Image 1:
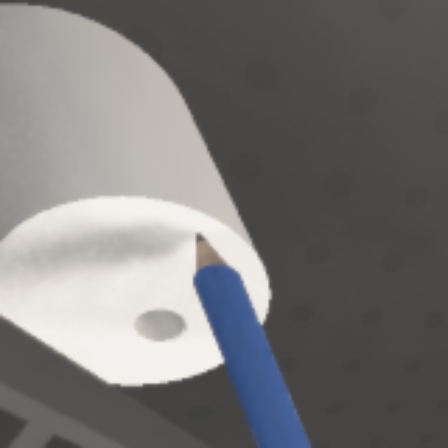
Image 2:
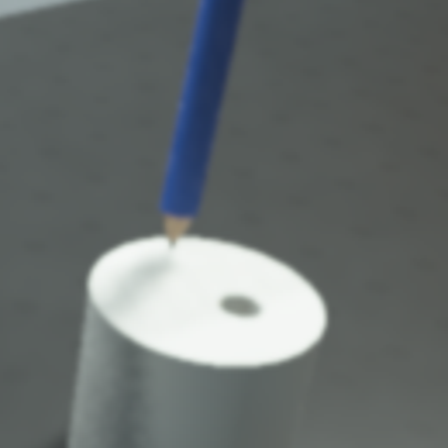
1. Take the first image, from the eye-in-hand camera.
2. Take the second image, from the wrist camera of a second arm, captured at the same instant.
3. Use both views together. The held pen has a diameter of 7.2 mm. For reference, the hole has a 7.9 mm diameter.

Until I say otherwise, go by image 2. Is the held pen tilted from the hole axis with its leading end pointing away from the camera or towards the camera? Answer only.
Away
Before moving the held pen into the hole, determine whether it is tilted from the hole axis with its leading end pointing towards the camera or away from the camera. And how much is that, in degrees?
Away, 3°
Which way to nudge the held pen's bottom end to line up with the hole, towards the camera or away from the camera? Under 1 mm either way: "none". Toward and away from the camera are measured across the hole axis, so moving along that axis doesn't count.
Towards
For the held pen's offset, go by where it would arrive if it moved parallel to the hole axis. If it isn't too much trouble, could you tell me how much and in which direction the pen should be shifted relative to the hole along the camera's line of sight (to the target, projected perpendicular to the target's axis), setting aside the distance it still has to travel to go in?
15.9 mm toward the camera
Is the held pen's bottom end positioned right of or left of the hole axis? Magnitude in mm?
Left, 14.3 mm
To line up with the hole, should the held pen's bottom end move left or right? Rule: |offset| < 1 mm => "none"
Right
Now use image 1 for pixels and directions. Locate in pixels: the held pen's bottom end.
[198, 234]
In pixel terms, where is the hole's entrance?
[160, 327]
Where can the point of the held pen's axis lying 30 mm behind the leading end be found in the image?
[263, 394]
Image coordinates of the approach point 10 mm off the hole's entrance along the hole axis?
[180, 373]
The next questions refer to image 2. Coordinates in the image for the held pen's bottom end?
[171, 248]
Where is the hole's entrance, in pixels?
[241, 305]
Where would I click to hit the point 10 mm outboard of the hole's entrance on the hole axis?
[251, 257]
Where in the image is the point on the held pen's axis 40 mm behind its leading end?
[210, 59]
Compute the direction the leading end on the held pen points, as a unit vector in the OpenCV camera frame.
[-0.06, 0.84, 0.54]
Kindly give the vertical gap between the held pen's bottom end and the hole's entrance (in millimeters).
0.2 mm
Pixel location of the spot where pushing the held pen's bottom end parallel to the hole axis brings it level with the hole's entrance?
[171, 249]
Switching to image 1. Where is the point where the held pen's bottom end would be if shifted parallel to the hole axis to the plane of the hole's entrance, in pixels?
[198, 233]
